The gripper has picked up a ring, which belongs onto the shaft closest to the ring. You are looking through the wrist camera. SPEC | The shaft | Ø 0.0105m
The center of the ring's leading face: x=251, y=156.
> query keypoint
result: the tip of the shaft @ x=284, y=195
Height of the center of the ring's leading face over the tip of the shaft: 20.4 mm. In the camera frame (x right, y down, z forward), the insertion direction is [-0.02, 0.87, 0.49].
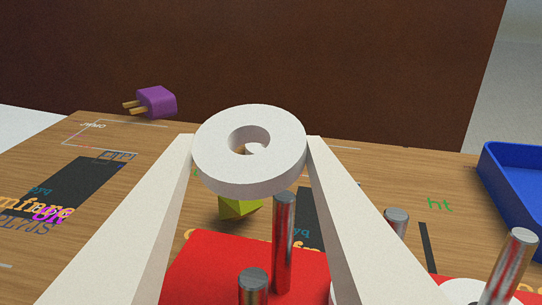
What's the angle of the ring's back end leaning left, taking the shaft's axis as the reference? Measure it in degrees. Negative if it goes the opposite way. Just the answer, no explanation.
5
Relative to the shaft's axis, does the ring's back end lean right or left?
Left
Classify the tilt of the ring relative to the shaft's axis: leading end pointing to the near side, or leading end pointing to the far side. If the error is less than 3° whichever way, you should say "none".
Far side
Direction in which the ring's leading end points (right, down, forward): [0.07, 0.70, 0.71]
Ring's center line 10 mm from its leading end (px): x=248, y=139
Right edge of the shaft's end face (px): x=294, y=195
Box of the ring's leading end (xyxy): [196, 121, 306, 200]
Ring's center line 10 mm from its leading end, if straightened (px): x=251, y=135
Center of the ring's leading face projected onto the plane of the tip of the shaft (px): x=251, y=196
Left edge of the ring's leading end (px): x=197, y=159
